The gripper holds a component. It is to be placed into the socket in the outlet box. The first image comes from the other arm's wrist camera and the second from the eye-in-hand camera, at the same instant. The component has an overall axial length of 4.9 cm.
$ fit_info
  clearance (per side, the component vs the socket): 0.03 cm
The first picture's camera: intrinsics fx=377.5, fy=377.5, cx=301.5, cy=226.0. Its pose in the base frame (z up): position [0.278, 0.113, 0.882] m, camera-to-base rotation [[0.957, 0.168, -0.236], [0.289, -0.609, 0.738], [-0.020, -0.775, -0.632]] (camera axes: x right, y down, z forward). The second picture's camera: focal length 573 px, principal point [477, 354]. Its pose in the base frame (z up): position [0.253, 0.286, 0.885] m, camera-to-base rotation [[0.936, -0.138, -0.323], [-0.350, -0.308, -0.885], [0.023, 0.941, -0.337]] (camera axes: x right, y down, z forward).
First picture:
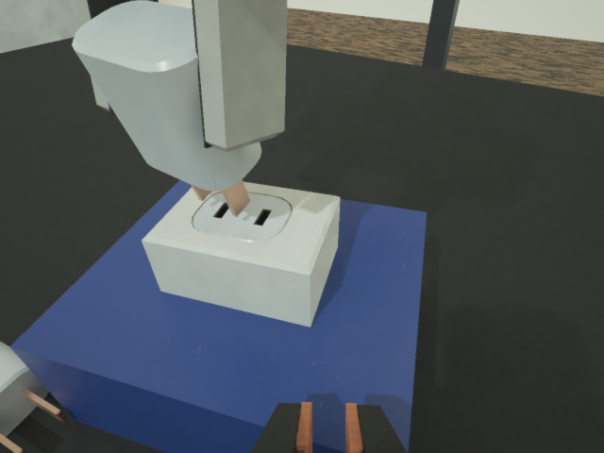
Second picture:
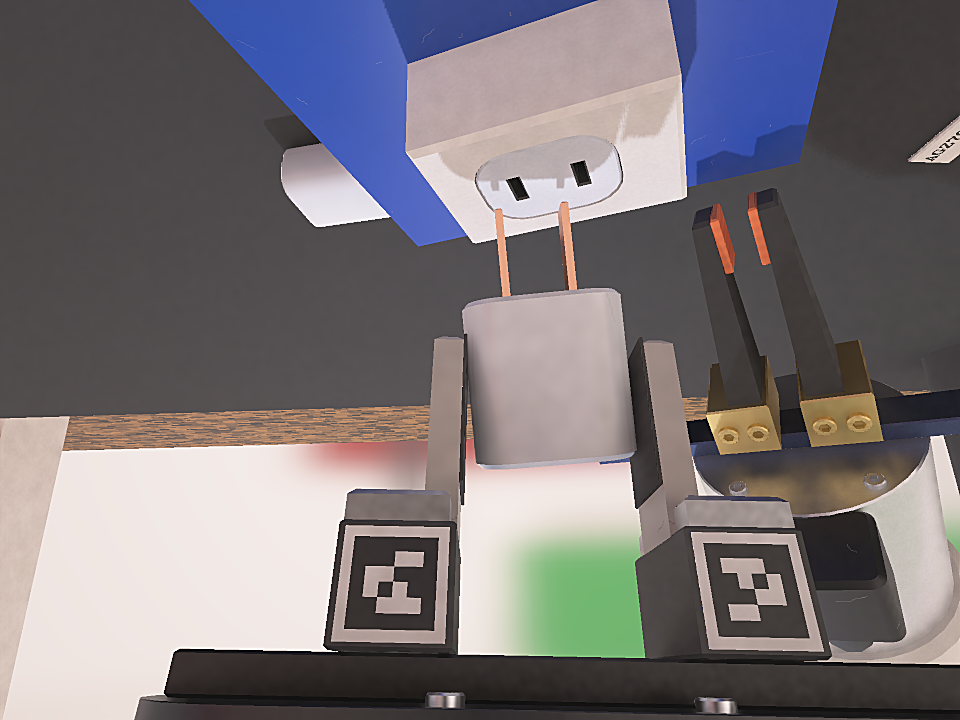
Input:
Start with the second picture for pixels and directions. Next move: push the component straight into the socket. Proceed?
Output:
No. Swing the component's back end 16° nearer to the camera, pivoting on its tip. Turn it 17° anticlockwise, as seen from its back end. Move the component 4.0 mm to the right and 2.2 mm nearer to the camera. Then slide it straight in.

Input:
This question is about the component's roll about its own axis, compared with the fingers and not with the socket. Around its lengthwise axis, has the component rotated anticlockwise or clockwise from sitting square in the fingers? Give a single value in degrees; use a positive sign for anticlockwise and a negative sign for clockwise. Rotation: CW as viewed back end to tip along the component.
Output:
3

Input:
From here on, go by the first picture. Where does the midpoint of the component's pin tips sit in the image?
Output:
[224, 201]

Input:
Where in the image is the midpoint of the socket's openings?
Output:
[242, 213]

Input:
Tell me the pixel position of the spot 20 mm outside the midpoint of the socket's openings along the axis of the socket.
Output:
[233, 152]

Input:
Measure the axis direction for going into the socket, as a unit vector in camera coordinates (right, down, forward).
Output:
[0.02, 0.78, 0.63]

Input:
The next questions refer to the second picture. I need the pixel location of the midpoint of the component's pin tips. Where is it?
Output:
[530, 209]

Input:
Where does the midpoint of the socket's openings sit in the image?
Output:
[549, 181]

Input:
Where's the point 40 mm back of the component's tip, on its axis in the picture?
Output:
[550, 411]

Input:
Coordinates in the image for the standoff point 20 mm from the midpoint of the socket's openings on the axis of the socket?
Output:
[556, 272]

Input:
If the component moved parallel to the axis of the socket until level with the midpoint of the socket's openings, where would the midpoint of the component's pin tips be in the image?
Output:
[529, 190]

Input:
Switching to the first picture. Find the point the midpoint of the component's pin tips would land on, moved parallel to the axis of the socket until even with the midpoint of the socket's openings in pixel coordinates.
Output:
[227, 213]
